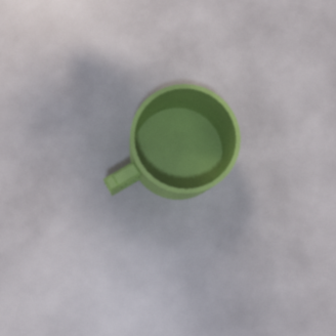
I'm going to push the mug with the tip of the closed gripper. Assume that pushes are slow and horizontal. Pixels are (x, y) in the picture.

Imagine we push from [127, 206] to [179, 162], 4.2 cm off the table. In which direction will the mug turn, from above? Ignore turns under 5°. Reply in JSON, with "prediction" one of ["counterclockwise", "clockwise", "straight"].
{"prediction": "counterclockwise"}
